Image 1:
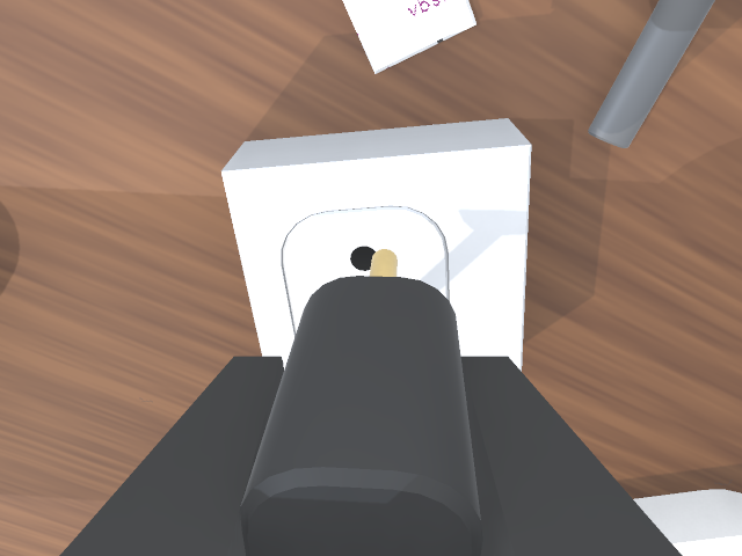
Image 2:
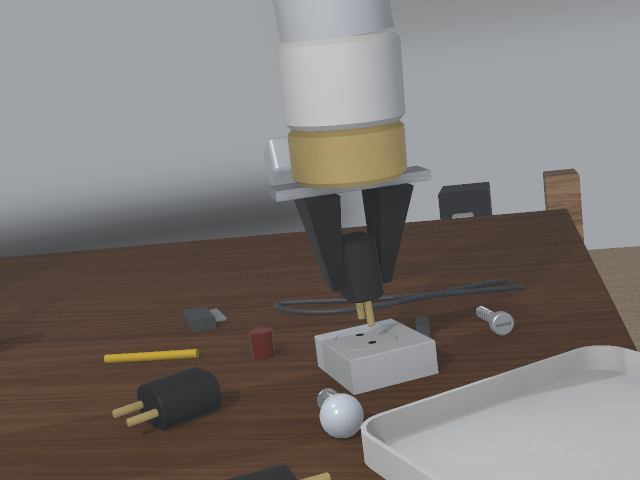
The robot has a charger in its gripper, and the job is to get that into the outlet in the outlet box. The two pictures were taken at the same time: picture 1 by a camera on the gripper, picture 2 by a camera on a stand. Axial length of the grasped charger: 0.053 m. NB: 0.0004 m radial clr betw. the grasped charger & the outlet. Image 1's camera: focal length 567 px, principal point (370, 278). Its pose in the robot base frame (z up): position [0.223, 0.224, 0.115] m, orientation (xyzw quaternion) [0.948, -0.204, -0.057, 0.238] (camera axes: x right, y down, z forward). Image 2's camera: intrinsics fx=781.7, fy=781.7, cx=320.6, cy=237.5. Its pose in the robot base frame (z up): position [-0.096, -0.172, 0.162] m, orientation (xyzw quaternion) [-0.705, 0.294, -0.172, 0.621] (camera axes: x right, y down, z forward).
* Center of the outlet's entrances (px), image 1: (368, 302)
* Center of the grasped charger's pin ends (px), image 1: (384, 306)
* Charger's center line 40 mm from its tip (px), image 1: (368, 486)
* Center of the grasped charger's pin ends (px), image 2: (366, 322)
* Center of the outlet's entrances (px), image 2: (366, 338)
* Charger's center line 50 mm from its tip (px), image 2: (352, 242)
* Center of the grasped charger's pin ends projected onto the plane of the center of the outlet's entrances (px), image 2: (368, 335)
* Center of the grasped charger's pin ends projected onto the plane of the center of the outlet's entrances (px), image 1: (383, 283)
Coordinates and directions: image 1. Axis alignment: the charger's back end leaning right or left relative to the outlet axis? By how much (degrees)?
Left, 3°
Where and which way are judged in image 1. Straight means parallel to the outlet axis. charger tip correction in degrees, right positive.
-3
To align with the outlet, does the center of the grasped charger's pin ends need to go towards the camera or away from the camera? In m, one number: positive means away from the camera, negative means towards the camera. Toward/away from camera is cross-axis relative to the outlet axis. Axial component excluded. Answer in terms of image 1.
0.0041
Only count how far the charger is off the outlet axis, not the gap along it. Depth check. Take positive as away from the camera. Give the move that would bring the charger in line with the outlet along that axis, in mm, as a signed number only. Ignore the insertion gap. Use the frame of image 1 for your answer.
+4.1
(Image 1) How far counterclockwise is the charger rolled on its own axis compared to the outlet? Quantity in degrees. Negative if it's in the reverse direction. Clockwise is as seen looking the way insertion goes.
-5
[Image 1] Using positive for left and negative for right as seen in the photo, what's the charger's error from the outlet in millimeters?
-2.9 mm
